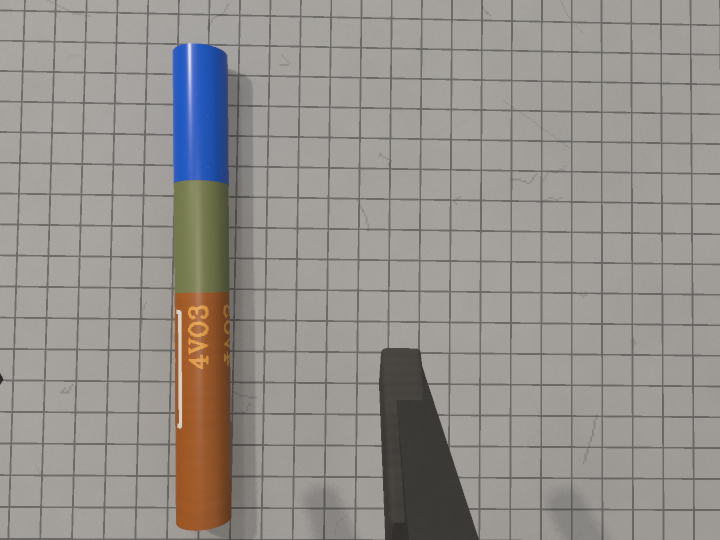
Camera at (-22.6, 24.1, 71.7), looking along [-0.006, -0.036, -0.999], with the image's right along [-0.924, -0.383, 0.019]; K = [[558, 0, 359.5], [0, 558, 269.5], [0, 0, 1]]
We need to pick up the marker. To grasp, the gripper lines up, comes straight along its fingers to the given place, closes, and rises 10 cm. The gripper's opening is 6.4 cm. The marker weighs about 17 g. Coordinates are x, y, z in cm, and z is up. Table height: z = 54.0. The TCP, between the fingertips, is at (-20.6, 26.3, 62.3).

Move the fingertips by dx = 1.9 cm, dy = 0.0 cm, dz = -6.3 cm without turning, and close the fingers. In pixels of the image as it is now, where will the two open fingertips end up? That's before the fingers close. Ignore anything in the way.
(75, 306) and (304, 309)

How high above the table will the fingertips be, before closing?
2.0 cm

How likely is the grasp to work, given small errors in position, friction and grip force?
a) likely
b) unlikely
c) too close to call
b

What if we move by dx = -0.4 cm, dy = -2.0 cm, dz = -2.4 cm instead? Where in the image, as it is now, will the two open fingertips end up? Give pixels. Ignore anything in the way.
(122, 265) and (424, 270)

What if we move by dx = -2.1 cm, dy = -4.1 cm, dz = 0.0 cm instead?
(208, 180) and (583, 187)

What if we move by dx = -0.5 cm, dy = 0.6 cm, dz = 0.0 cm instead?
(7, 405) and (391, 409)

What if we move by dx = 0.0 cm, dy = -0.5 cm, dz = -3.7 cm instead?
(104, 320) and (379, 324)
